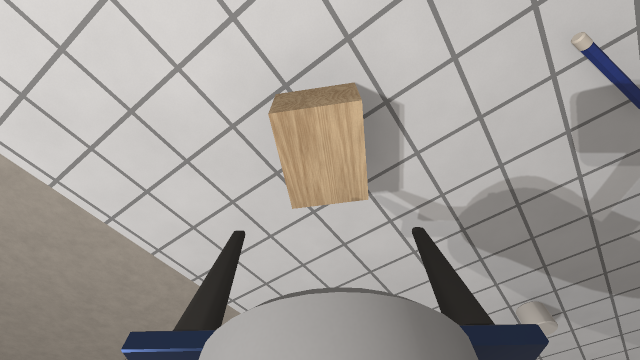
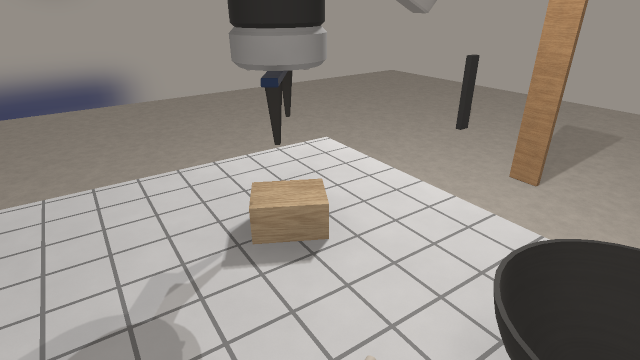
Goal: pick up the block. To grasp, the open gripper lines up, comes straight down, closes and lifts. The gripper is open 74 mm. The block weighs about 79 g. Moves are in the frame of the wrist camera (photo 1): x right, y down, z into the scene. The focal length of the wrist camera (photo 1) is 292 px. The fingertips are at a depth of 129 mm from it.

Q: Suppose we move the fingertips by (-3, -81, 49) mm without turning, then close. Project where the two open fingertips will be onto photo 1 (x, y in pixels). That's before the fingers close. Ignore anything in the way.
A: (260, 85) and (381, 83)

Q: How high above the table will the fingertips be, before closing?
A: 12 mm

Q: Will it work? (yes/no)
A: no
